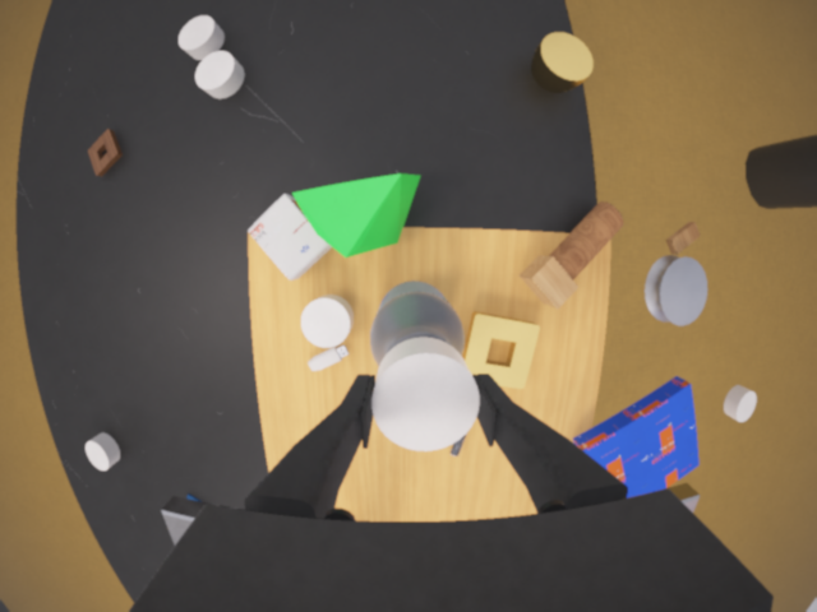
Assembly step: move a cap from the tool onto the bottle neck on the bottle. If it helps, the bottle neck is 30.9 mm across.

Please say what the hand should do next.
It's lined up and straight, so guide it straight on.
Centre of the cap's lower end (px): (422, 381)
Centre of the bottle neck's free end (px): (421, 367)
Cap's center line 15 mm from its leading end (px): (425, 396)
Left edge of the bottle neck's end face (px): (386, 372)
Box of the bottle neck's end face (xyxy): [386, 333, 456, 400]
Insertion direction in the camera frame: [0.00, -0.14, 0.99]
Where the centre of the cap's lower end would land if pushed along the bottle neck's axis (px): (421, 368)
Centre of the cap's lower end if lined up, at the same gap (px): (423, 381)
